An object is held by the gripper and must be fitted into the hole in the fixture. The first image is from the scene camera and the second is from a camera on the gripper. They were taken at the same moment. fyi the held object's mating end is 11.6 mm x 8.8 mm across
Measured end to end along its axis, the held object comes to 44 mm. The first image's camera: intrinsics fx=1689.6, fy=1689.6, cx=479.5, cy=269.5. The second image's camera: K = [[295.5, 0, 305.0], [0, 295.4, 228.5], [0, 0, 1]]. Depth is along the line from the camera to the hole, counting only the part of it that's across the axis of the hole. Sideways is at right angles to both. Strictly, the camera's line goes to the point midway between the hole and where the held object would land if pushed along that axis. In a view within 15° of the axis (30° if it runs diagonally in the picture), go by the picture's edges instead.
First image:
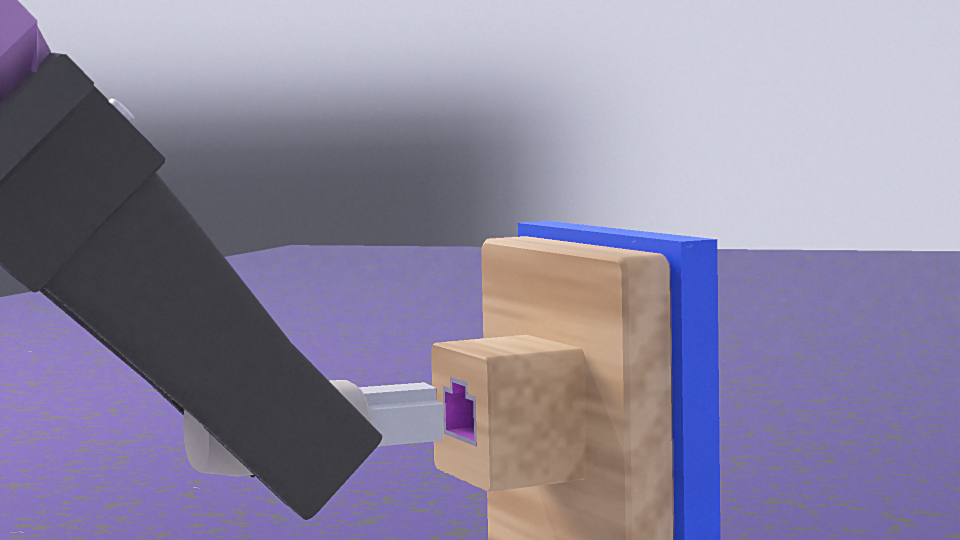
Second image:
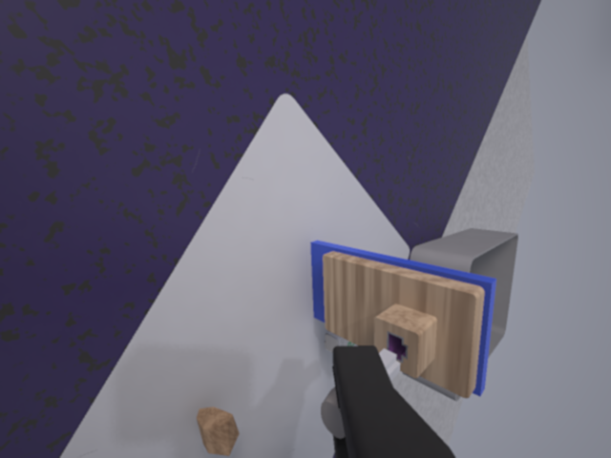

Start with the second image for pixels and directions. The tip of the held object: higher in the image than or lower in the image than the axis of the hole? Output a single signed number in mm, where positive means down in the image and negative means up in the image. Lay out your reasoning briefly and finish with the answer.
Tip at (389, 361), hole at (395, 346)
Gap along the axis ≈ 7.3 mm
Pushed straight in, it lands at (397, 354)
Its miss has a component of 7.1 px down in the image
Scale that way ≈ 2.24 px/mm
Offset = 7.1 / 2.24 = 3.2 mm
=> +3.2

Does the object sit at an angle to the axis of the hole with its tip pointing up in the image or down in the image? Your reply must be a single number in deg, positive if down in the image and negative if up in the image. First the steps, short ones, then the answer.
Tip at (389, 361)
30 mm back along its center line: (353, 398)
If it were straight, that would be at (351, 396)
The difference has a component of 2.5 px down in the image
At about 2.74 px/mm, that's 2.5 / 2.74 = 0.9 mm
Its tail end leans asin(0.9 / 30) = 2° that way, so its tip points up in the image
=> -2

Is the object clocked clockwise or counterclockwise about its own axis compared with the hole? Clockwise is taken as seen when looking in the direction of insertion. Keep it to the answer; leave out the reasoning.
Clockwise

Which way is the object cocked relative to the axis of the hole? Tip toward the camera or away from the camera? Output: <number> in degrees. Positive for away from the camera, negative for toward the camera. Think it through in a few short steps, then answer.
If it were straight, the object would be seen about 46° from end-on
It's seen about 45° from end-on
Its tail end leans 46 - 45 = 1° toward the camera, so its tip points away from the camera
=> +1
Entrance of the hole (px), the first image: (459, 415)
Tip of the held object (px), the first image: (430, 415)
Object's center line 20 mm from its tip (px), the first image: (326, 423)
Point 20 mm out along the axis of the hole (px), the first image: (358, 426)
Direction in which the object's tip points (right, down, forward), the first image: [0.89, -0.04, 0.45]
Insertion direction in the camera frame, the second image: [0.72, -0.19, 0.67]
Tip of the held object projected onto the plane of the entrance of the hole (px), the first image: (467, 411)

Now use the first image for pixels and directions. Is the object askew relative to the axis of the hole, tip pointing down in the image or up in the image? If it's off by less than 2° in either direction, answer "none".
none

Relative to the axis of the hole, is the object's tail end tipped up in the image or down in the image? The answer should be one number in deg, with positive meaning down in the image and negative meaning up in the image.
-1
